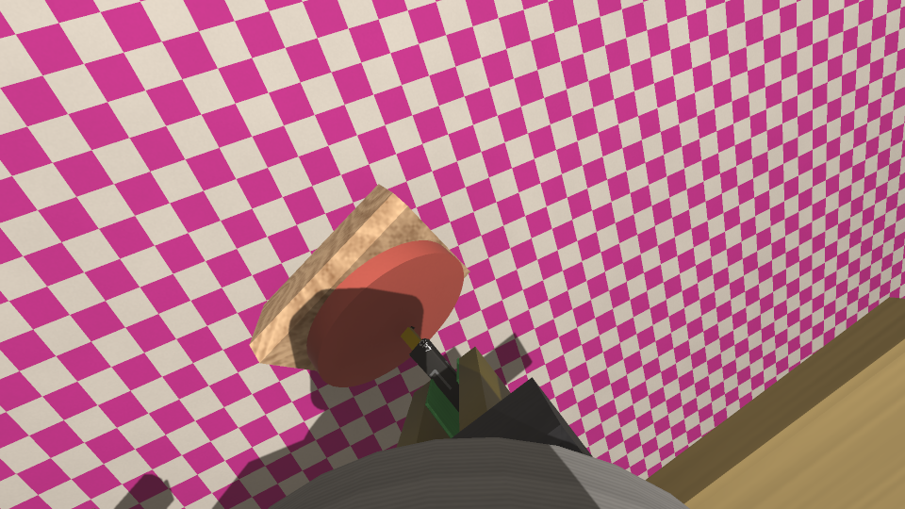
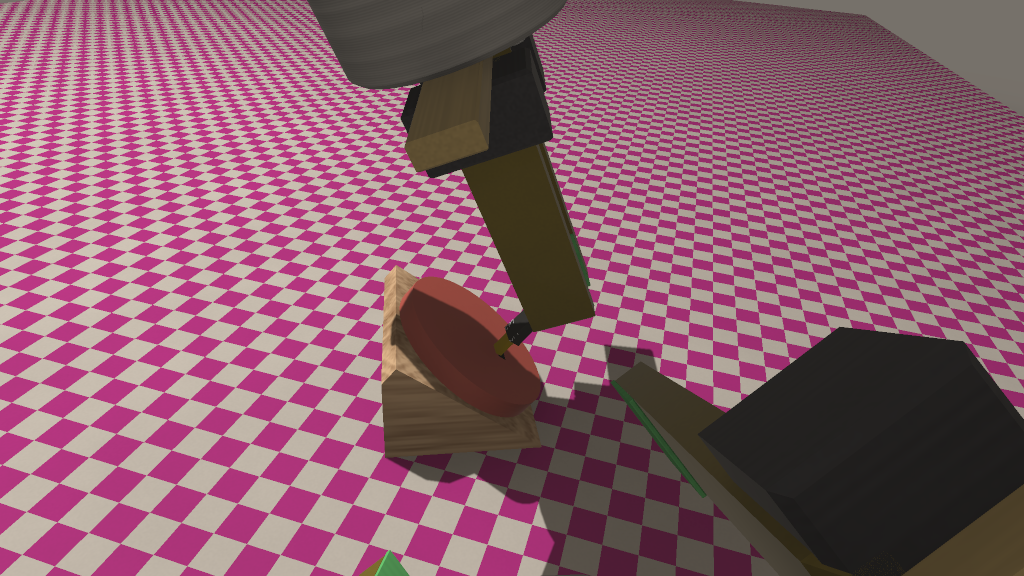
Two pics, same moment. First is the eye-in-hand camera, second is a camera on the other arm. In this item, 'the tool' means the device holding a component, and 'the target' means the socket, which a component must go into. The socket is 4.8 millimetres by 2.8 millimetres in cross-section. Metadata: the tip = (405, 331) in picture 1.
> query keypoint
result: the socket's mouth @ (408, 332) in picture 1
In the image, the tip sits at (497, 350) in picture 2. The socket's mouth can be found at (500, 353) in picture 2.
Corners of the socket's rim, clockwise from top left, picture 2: (496, 347), (502, 350), (504, 359), (498, 355)
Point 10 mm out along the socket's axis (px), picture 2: (520, 334)
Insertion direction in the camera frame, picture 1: [-0.65, -0.59, 0.48]
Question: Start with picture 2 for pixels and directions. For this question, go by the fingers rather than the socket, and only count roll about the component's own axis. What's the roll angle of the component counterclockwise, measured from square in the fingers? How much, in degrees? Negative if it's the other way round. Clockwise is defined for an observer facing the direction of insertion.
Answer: 8.7
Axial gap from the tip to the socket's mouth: 0.2 mm
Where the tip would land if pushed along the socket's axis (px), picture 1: (405, 331)
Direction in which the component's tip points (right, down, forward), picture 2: [-0.67, 0.67, 0.31]
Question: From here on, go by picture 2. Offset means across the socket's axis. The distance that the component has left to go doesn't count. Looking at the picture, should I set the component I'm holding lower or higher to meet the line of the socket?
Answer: lower
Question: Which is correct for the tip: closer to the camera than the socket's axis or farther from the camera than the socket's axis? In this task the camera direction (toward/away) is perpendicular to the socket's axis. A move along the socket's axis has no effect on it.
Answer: Closer
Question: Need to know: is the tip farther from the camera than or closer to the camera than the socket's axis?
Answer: Closer
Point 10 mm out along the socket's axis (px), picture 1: (425, 352)
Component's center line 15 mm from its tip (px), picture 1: (433, 363)
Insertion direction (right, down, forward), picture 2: [-0.66, 0.68, 0.32]
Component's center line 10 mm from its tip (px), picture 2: (516, 331)
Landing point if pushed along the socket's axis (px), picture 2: (496, 350)
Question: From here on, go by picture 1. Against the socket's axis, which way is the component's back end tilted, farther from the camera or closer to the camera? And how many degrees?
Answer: 0.6° farther
